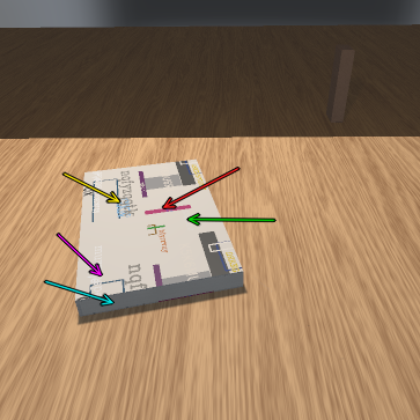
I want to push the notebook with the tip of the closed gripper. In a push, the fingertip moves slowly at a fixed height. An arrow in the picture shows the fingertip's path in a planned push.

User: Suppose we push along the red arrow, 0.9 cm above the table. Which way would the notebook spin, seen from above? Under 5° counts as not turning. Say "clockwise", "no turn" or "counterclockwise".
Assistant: counterclockwise
